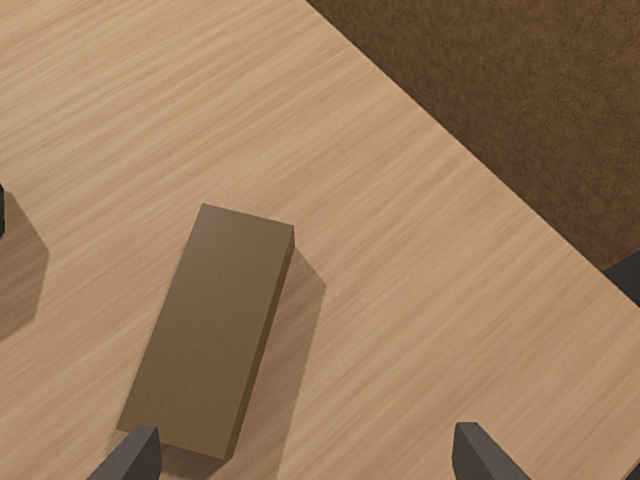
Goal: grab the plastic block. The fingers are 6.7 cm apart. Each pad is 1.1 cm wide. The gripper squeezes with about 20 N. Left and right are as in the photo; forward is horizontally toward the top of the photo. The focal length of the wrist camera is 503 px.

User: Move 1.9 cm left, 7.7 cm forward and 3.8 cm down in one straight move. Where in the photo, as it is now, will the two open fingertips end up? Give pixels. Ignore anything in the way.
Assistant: (161, 209) and (350, 208)

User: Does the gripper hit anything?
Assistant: No.

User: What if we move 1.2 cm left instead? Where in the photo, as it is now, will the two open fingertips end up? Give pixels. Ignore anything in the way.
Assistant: (107, 445) and (401, 441)

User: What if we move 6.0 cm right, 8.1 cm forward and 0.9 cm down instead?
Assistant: (397, 158) and (613, 158)
